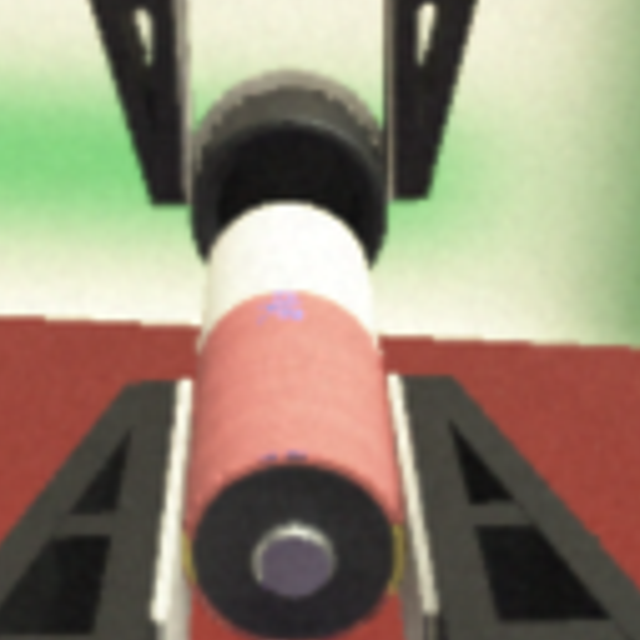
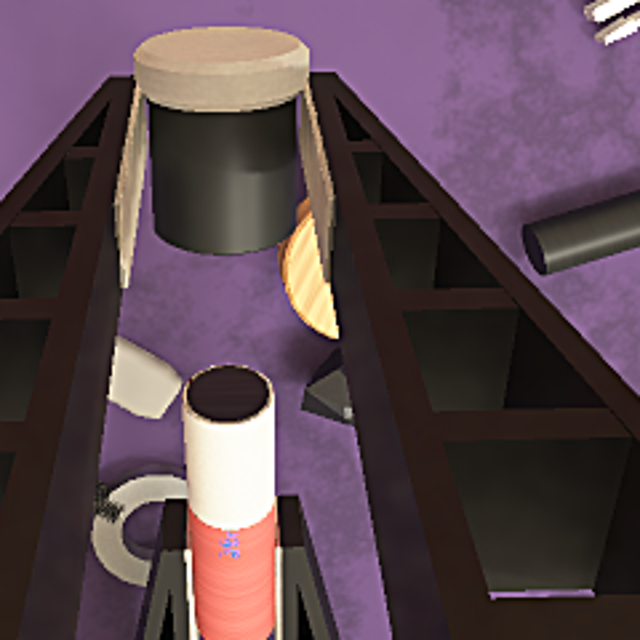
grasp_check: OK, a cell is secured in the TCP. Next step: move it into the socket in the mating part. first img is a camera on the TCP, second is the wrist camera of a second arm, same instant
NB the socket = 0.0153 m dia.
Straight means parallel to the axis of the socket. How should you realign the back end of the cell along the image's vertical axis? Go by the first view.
Tilt it up

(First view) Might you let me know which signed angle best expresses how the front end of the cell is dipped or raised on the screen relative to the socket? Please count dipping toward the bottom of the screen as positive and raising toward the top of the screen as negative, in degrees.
-5.6°
